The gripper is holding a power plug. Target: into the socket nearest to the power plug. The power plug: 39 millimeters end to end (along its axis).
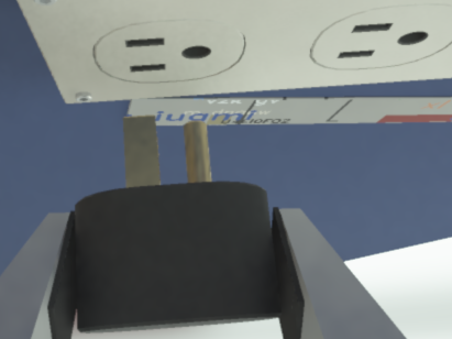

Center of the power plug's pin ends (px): (166, 125)
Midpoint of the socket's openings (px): (169, 54)
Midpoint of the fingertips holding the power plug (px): (175, 241)
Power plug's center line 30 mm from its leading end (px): (176, 274)
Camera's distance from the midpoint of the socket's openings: 13.8 cm
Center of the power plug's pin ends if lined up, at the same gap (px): (175, 130)
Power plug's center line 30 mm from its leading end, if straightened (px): (176, 274)
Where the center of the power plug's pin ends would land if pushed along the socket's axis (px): (160, 47)
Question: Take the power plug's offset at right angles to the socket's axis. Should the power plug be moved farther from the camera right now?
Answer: Yes
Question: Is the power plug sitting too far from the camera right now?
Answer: No
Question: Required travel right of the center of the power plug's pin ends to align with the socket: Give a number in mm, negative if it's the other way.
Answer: 2
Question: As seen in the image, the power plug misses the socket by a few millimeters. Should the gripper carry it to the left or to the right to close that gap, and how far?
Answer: To the right, 2 mm
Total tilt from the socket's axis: 0 degrees
